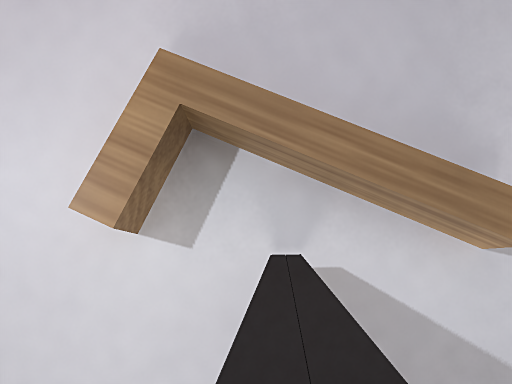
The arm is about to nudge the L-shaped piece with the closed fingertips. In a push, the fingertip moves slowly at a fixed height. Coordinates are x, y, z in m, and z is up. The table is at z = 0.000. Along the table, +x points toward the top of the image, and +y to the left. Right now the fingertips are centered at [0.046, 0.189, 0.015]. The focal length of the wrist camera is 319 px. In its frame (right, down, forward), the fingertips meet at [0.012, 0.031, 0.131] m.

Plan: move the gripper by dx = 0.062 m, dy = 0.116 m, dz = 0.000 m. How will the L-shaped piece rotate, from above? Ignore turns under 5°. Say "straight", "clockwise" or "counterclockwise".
clockwise
